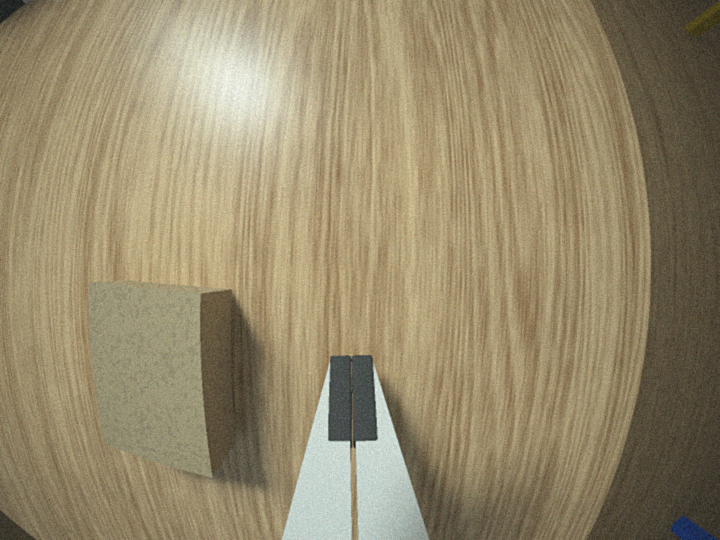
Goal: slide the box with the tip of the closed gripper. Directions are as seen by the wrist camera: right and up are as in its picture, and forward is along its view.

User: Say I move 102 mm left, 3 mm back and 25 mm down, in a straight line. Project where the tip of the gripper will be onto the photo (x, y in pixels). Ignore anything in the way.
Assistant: [154, 395]

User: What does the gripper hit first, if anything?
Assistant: The box

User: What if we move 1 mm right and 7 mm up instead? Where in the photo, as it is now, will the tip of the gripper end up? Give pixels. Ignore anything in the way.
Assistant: [352, 345]
